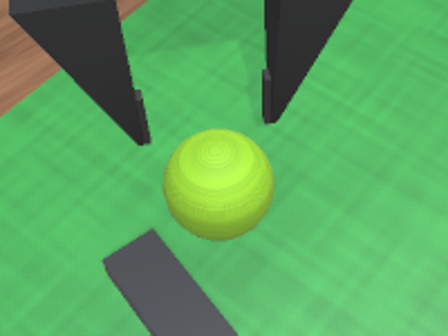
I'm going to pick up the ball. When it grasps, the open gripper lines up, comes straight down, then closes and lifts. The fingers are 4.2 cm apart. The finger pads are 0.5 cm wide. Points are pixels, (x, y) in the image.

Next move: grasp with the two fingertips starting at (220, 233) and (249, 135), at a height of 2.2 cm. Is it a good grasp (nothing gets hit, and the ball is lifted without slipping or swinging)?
Yes
